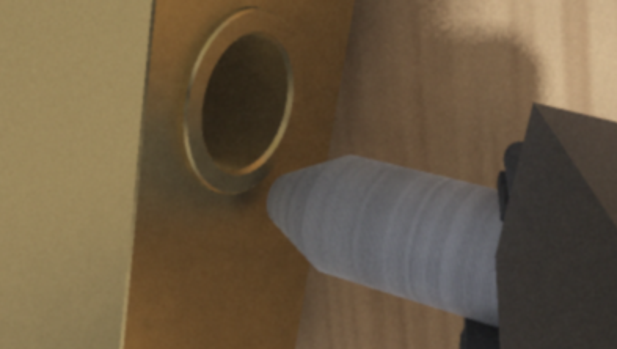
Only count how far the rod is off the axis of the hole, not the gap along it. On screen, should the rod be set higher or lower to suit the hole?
higher
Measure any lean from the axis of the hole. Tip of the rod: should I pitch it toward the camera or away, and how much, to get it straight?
Toward, 6°
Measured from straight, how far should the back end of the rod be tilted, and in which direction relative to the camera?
6°, away from the camera
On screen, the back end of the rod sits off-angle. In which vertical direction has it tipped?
Up
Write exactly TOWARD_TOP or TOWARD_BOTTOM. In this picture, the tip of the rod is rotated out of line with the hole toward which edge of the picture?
TOWARD_BOTTOM
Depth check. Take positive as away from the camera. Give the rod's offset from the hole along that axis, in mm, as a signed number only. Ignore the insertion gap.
+15.3
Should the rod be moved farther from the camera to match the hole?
No
